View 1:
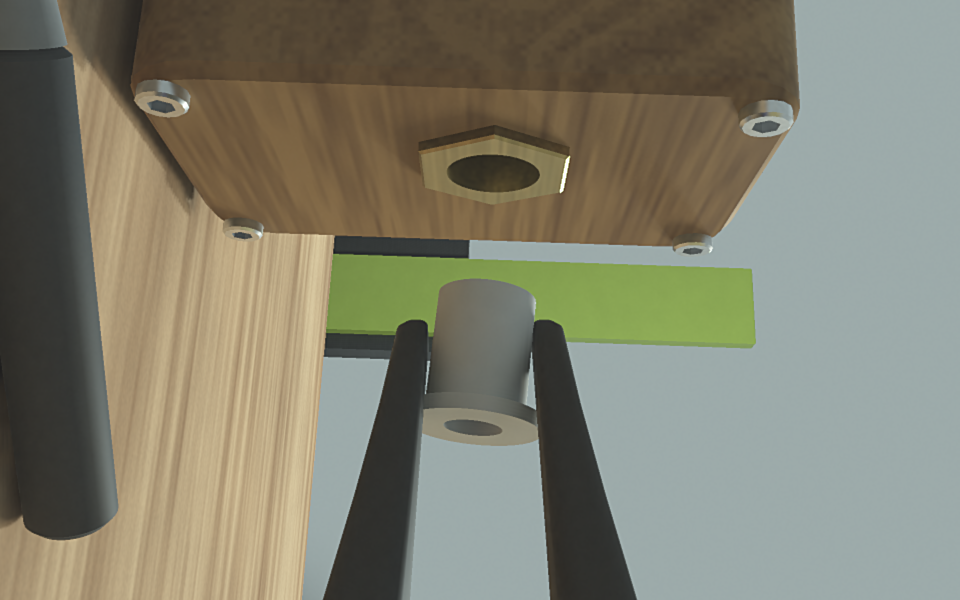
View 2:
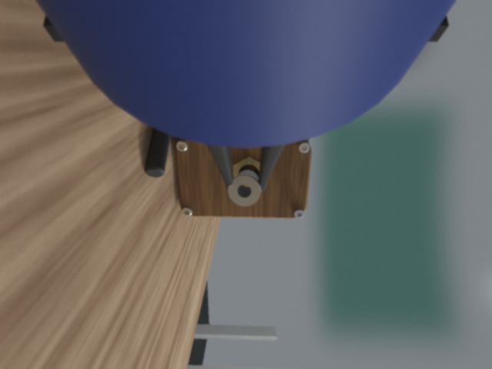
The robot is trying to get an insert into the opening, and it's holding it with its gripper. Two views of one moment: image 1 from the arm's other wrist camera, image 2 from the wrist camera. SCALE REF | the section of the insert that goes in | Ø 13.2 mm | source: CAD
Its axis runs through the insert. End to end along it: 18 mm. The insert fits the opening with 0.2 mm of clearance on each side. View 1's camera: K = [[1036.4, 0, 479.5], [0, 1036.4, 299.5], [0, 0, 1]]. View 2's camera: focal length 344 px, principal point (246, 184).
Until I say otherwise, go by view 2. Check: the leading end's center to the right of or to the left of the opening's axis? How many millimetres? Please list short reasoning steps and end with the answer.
Leading end at (247, 180), opening at (248, 174)
Gap along the axis ≈ 19.9 mm
Pushed straight in, it lands at (248, 168)
Its miss has a component of 0.7 px to the left
Scale that way ≈ 1.55 px/mm
Offset = 0.7 / 1.55 = 0.5 mm
So: left, 0.5 mm
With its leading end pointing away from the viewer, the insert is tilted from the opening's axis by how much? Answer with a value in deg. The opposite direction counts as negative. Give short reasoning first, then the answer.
If it were straight, the insert would be seen about 23° from end-on
It's seen about 19° from end-on
Its rear end leans 23 - 19 = 4° toward the viewer, so its leading end points away from the viewer
So: +4
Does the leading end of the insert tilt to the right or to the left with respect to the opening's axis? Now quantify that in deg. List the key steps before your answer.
Leading end at (247, 180)
10 mm back along its center line: (245, 186)
If it were straight, that would be at (247, 187)
The difference has a component of 1.3 px to the left
At about 1.77 px/mm, that's 1.3 / 1.77 = 0.7 mm
Its rear end leans asin(0.7 / 10) = 4° that way, so its leading end points to the right
So: right, 4°
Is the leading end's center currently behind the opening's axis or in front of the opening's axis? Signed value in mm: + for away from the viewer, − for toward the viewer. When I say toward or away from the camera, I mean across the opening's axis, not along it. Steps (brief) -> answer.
View 2: leading end at (247, 180), opening at (248, 174)
View 1: leading end at (487, 298), opening at (493, 174)
Let g be the gap along the axis, d the offset away from view 2's camera, and s the offset to the right in view 2
s ≈ -0.5 mm
In view 2 it looks 4.0 mm out along the axis: 0.38 g + 0.92 d = 4.0
In view 1 it looks 16.6 mm out along the axis: 0.92 g + 0.4 d + 0.03 s = 16.6
Solving: g = 19.7 mm, d = -3.8 mm
So: -3.8
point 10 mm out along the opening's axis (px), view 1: (490, 239)
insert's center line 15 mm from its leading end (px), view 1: (475, 404)
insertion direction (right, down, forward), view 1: [0.04, -0.96, 0.29]
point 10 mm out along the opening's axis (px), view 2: (248, 180)
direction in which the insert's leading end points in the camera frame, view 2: [0.10, -0.33, 0.94]
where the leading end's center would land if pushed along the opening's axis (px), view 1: (492, 162)
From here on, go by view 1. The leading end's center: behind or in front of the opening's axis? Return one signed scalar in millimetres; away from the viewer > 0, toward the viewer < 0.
-3.9
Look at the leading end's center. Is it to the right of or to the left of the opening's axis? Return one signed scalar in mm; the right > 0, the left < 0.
-0.2
